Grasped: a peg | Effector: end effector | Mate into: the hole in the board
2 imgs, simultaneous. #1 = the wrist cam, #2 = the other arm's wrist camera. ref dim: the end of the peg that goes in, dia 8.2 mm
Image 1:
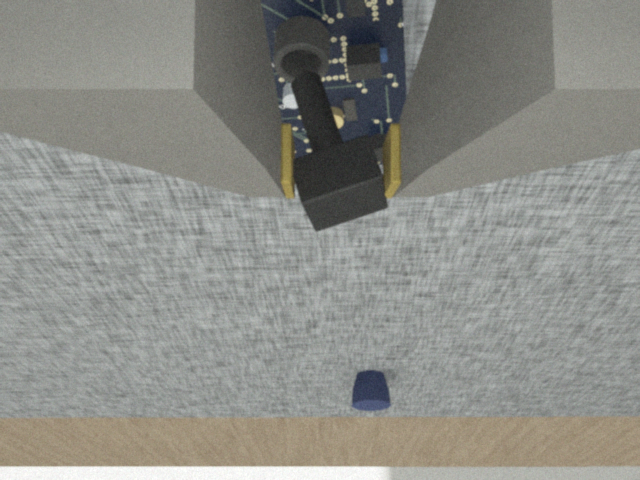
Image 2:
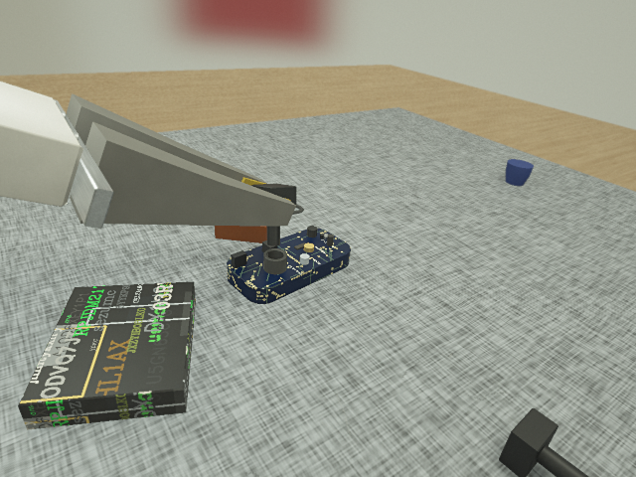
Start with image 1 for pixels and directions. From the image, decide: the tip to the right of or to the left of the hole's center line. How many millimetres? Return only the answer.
Right, 1.3 mm
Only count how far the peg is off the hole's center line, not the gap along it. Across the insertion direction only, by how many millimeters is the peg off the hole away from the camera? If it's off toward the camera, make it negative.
-0.9 mm
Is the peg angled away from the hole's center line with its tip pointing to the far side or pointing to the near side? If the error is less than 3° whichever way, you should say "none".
Near side
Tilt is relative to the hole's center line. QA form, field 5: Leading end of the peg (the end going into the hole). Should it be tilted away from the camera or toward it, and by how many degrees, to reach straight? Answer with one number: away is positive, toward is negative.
8°
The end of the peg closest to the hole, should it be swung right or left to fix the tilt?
It should be swung right.
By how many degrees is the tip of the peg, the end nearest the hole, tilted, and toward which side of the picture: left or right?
17° to the left
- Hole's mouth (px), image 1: (301,65)
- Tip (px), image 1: (305,82)
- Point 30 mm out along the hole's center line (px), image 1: (298,154)
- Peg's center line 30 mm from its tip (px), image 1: (338,180)
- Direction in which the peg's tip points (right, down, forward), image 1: [-0.28, -0.89, 0.36]
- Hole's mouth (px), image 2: (275,254)
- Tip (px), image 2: (273,244)
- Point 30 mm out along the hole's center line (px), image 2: (276,212)
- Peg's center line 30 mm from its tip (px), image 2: (274,197)
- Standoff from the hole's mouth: 6.9 mm
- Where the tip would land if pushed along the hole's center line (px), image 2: (273,253)
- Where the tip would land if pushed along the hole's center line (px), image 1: (306,63)
